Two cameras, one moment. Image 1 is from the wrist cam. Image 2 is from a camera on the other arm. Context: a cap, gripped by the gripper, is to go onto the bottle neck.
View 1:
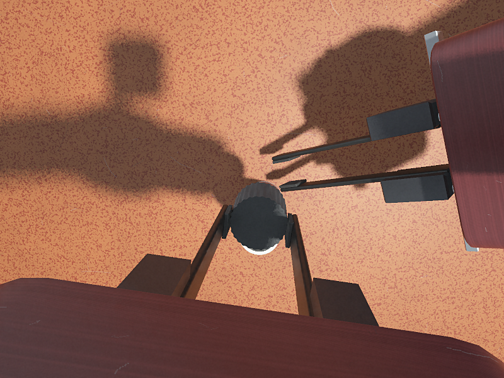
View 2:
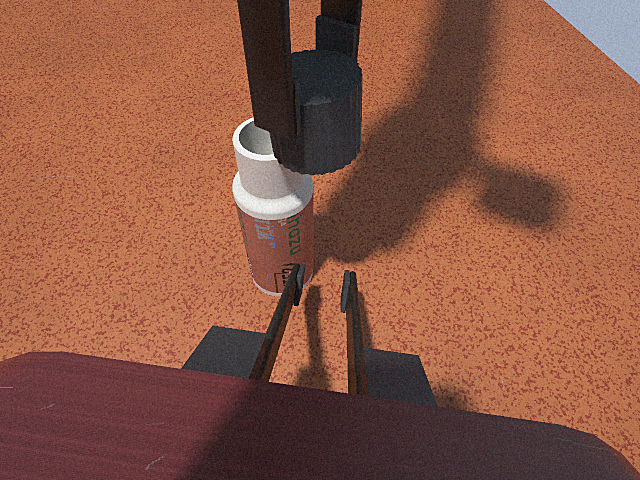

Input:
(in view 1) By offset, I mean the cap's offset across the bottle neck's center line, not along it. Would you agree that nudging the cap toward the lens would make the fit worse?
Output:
Yes

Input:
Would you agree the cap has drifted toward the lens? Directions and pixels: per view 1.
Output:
Yes

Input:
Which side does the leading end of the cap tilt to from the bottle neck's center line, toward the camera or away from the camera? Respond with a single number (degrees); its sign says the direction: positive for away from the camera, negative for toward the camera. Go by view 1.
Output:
-4

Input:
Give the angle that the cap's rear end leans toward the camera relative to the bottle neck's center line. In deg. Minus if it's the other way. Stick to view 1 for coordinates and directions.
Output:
-4
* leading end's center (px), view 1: (260, 206)
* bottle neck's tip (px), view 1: (259, 236)
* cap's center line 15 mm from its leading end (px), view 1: (259, 216)
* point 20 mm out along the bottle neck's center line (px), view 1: (257, 249)
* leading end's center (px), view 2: (316, 144)
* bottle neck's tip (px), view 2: (267, 135)
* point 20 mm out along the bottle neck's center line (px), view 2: (261, 85)
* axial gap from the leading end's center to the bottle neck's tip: 3.1 mm
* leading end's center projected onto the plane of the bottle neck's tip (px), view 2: (316, 151)
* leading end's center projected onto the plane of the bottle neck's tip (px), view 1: (260, 205)

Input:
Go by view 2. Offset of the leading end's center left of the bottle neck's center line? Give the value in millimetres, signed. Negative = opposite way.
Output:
-16.9

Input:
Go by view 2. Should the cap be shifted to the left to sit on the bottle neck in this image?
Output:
Yes
